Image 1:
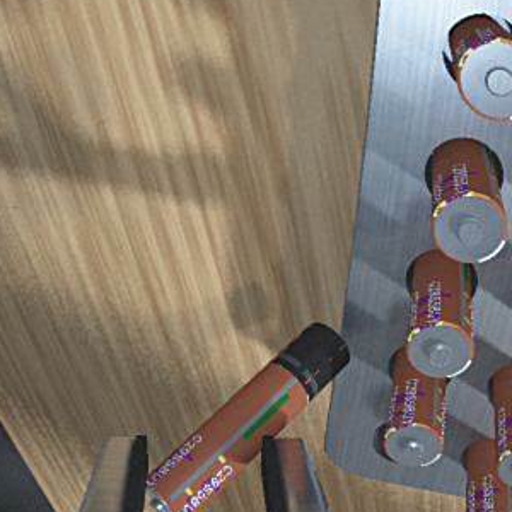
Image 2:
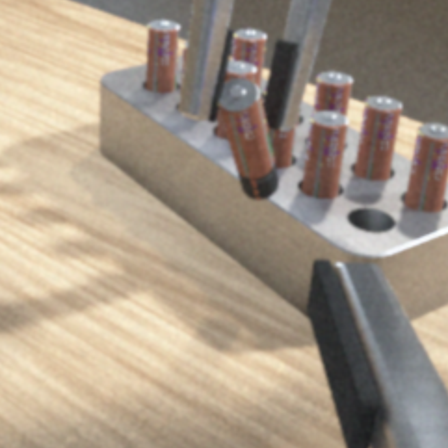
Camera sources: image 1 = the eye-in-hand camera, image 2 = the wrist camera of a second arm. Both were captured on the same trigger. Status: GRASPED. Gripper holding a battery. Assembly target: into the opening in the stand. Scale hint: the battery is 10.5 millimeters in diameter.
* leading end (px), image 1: (330, 342)
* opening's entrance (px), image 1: (401, 442)
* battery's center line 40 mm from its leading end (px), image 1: (178, 489)
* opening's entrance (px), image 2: (371, 220)
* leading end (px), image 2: (260, 184)
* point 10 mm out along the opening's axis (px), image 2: (376, 188)
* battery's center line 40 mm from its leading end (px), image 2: (239, 103)
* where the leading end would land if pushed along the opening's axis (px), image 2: (259, 196)
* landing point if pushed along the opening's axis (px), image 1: (333, 332)
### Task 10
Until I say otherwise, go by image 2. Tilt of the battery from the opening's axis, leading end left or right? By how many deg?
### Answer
right, 8°
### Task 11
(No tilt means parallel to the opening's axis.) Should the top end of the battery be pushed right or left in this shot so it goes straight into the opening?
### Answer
Right.
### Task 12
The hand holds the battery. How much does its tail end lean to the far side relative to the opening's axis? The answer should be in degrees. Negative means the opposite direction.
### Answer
-33
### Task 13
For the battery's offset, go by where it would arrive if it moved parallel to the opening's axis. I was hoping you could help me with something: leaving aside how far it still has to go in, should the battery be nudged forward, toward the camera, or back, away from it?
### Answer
forward
